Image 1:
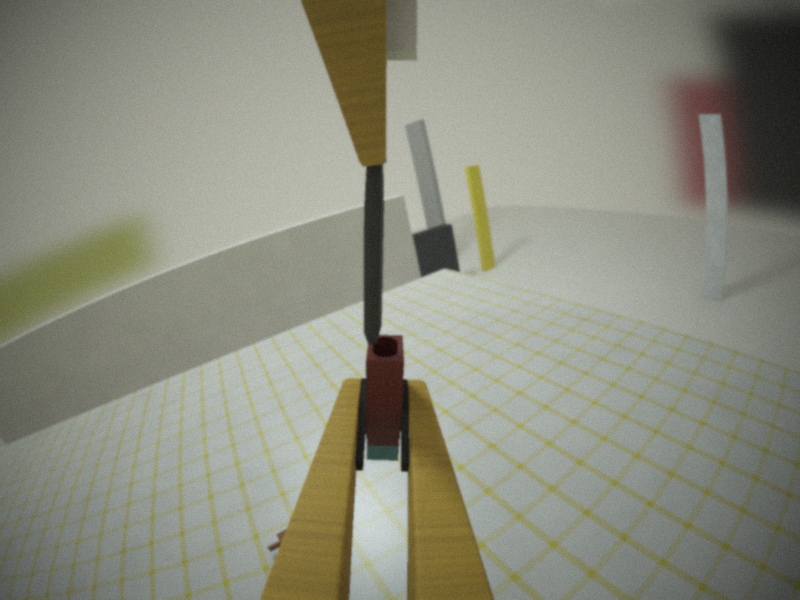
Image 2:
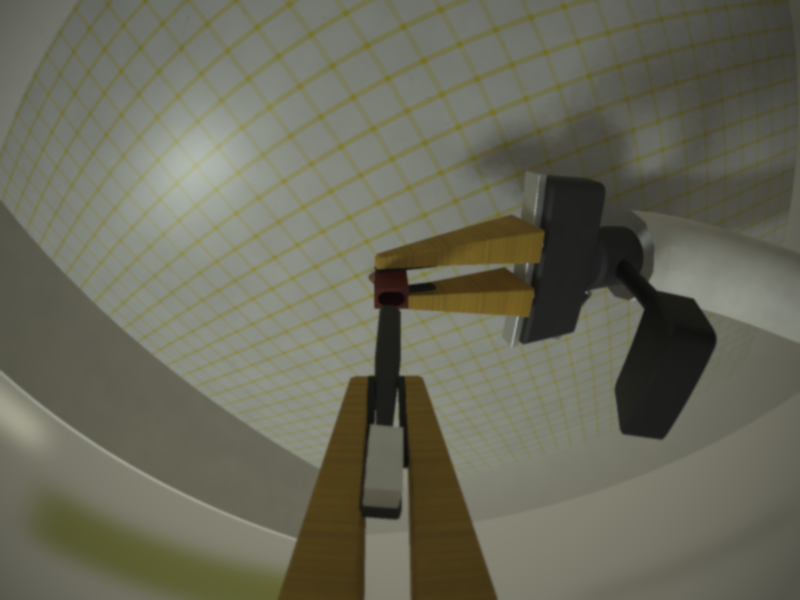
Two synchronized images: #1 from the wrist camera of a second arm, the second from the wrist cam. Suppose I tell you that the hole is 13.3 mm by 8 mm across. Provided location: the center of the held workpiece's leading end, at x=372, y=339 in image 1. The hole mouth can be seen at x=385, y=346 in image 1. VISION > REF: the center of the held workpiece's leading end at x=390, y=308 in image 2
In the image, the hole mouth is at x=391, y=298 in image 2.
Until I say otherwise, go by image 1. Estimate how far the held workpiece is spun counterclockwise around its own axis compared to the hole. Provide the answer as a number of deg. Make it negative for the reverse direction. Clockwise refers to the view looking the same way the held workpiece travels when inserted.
-6
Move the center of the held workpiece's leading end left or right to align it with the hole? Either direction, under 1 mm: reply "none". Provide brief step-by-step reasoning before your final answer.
Leading end at x=372, y=339, hole at x=385, y=346
Gap along the axis ≈ 1.9 mm
Pushed straight in, it lands at x=372, y=345
Its miss has a component of 12.7 px left
Scale that way ≈ 3.14 px/mm
Offset = 12.7 / 3.14 = 4.0 mm
So: right
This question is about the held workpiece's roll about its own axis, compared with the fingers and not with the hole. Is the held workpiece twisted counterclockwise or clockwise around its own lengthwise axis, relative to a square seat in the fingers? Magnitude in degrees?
6 deg clockwise
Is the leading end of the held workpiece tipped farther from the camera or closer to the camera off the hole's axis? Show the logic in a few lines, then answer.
Leading end at x=372, y=339
30 mm back along its center line: x=373, y=246
If it were straight, that would be at x=373, y=247
The difference has a component of 1.0 px farther from the camera
At about 0.83 px/mm, that's 1.0 / 0.83 = 1.2 mm
Its tail end leans asin(1.2 / 30) = 2° that way, so its leading end points closer to the camera
So: closer
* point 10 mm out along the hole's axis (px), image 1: x=386, y=317
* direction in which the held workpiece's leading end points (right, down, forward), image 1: [-0.02, 0.94, 0.35]
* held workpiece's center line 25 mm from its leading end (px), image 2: x=388, y=336
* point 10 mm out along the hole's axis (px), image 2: x=391, y=309
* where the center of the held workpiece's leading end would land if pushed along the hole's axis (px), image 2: x=390, y=306
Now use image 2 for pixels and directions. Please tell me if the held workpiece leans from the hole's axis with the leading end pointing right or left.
right
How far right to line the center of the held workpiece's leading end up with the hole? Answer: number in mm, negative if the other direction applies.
0.7
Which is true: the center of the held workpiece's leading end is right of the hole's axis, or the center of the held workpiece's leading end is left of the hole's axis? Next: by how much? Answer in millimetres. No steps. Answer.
0.7 mm left
